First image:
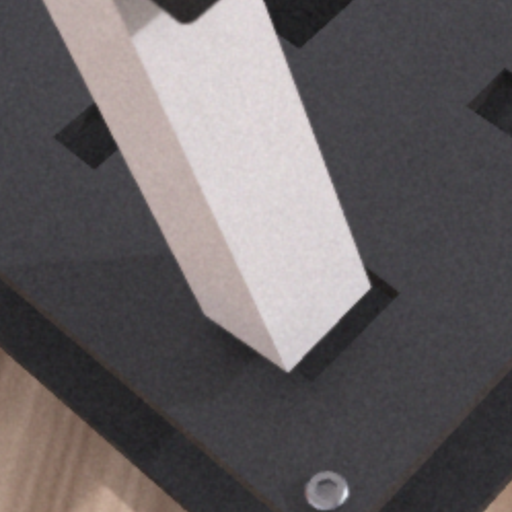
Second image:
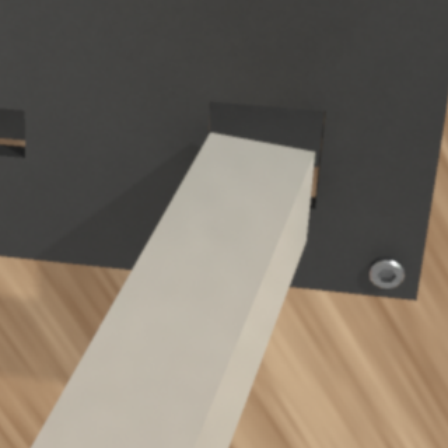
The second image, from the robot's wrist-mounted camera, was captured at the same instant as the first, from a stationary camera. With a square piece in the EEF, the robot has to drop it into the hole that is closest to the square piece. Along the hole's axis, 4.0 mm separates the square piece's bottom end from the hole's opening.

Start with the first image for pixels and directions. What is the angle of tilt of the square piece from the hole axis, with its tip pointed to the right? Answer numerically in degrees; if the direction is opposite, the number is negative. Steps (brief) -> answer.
Tip at [287, 300]
50 mm back along its center line: [175, 49]
If it were straight, that would be at [242, 85]
The difference has a component of 60.0 px to the left
At about 8.92 px/mm, that's 60.0 / 8.92 = 6.7 mm
Its rear end leans asin(6.7 / 50) = 8° that way, so its tip points to the right
Final answer: 8

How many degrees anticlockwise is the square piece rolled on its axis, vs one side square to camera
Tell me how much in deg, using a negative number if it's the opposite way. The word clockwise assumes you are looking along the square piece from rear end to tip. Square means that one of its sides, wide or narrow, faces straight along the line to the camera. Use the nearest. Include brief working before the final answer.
Across its tip, its midline runs from [245, 343] to [327, 259]
Square to the camera, that would run from [231, 325] to [342, 276]
So it's rolled about 26° anticlockwise
Final answer: 26

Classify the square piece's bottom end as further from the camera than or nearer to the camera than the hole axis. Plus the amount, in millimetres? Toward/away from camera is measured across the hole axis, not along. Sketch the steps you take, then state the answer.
The first image: tip at [287, 300], hole at [308, 299]
The second image: tip at [258, 187], hole at [263, 156]
Let g be the gap along the axis, d the offset away from the first image's camera, and s the offset to the right in the first image
s ≈ -2.9 mm
In the first image it looks 0.4 mm out along the axis: 0.49 g + 0.87 d + 0.01 s = 0.4
In the second image it looks 4.9 mm out along the axis: 0.5 g - 0.53 d - 0.68 s = 4.9
Solving: g = 4.0 mm, d = -1.8 mm
Final answer: nearer, 1.8 mm

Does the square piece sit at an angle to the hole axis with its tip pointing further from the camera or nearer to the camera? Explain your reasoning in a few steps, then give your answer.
Tip at [287, 300]
50 mm back along its center line: [175, 49]
If it were straight, that would be at [242, 85]
The difference has a component of 52.6 px further from the camera
At about 7.1 px/mm, that's 52.6 / 7.1 = 7.4 mm
Its rear end leans asin(7.4 / 50) = 9° that way, so its tip points nearer to the camera
Final answer: nearer
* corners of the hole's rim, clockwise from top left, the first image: [217, 306], [305, 221], [400, 293], [311, 382]
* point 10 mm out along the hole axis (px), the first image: [302, 263]
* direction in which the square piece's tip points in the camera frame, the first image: [0.21, 0.62, 0.76]
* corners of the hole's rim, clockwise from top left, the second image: [209, 101], [325, 111], [315, 209], [203, 198]
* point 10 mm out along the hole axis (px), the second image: [261, 189]
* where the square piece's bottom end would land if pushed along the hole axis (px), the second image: [259, 174]
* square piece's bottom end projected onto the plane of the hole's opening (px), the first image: [290, 314]

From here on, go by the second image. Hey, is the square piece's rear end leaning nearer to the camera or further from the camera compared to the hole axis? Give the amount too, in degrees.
further, 1 deg
